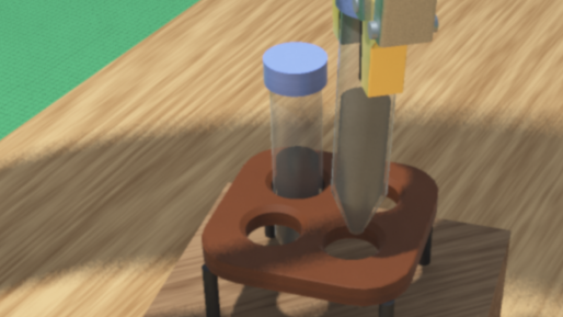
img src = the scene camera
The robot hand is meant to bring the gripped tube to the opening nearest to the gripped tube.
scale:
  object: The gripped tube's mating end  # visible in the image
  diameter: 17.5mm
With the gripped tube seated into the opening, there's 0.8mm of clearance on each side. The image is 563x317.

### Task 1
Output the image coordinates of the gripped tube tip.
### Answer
[356, 230]
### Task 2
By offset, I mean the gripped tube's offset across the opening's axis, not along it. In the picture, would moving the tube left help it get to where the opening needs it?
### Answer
Yes
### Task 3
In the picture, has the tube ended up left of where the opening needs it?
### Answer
No
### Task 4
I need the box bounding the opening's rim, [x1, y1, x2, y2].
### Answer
[322, 220, 380, 256]
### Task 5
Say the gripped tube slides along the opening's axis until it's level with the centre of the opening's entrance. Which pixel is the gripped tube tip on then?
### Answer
[355, 248]
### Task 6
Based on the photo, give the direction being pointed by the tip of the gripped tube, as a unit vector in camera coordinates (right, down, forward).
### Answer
[-0.04, 0.79, 0.61]
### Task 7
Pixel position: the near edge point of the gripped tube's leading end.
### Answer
[356, 234]
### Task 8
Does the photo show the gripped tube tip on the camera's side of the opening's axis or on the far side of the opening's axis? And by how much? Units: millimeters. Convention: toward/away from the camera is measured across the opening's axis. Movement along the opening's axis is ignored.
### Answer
5 mm to the camera's side
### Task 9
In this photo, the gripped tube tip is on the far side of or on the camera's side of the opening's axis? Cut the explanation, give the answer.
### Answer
camera's side
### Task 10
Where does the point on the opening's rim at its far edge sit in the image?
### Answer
[351, 220]
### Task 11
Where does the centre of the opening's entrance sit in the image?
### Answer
[351, 238]
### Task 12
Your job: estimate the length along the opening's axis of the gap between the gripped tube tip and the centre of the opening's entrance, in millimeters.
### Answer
7
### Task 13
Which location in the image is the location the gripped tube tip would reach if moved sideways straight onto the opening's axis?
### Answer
[351, 220]
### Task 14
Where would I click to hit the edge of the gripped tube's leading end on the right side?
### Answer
[362, 230]
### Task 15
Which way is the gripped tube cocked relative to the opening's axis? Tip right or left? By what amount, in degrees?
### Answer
3 deg left
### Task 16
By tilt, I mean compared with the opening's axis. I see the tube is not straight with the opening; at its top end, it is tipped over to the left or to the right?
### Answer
It is tipped to the right.
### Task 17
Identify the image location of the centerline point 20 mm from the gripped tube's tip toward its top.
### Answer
[359, 178]
